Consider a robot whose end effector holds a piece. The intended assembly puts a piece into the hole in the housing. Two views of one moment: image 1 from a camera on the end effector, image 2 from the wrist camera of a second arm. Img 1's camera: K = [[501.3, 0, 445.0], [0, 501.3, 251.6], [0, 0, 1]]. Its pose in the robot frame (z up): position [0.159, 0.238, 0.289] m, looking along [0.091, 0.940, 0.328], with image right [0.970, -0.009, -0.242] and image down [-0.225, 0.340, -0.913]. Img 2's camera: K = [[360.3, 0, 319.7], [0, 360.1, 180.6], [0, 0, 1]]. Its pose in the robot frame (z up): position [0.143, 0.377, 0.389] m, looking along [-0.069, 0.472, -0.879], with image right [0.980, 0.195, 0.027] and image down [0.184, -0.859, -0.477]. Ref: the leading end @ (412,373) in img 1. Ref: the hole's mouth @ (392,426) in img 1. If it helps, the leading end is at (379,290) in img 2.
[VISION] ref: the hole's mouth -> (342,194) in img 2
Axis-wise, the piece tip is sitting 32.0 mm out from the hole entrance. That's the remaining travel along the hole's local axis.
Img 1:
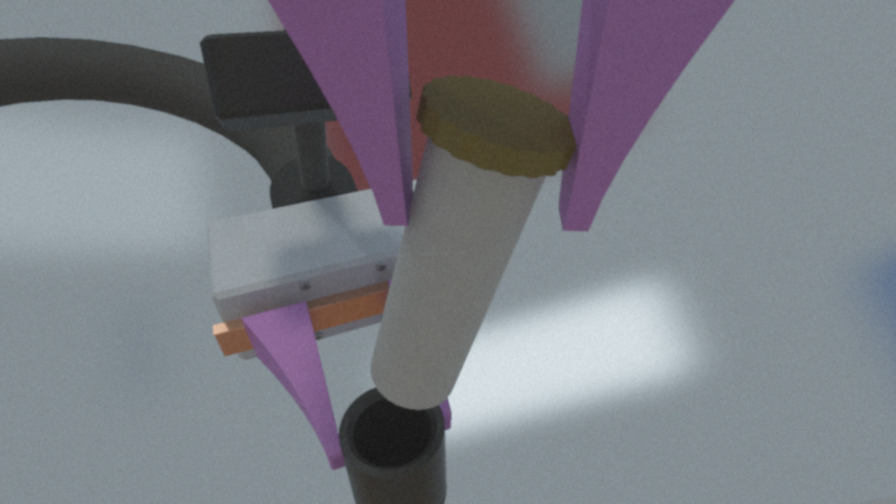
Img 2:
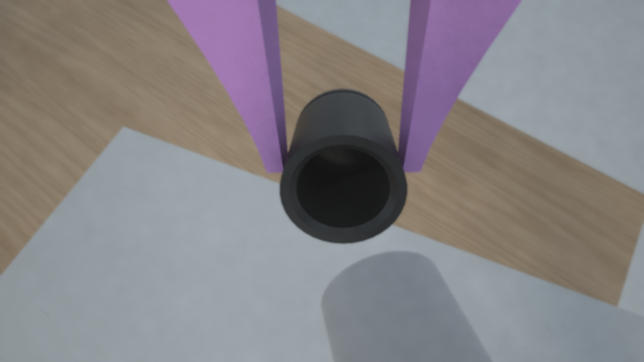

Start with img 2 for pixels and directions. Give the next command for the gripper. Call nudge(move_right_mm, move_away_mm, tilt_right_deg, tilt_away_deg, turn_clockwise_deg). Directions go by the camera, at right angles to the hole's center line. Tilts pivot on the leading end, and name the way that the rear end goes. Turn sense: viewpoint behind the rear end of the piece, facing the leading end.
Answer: nudge(-7.4, -5.9, -13, -7, 0)
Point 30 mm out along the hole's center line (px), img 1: (384,372)
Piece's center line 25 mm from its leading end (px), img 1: (431,318)
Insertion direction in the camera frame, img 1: [0.02, 0.79, 0.62]
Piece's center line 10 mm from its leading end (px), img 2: (395,331)
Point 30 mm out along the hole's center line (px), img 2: (343,266)
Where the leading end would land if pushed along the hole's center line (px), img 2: (369,209)
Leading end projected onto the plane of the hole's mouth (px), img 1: (418,431)
